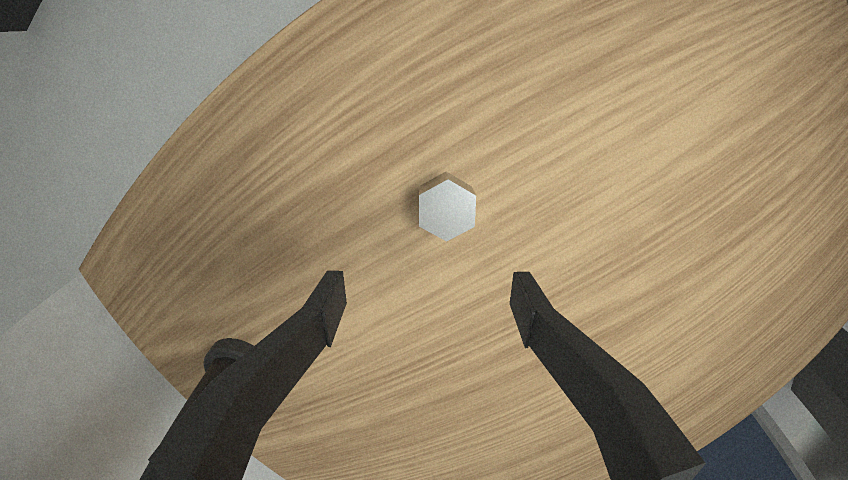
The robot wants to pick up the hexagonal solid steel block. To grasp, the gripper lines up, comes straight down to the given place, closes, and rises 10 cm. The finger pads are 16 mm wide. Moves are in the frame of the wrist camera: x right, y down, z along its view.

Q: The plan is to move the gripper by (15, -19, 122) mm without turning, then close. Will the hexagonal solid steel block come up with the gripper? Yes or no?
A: No
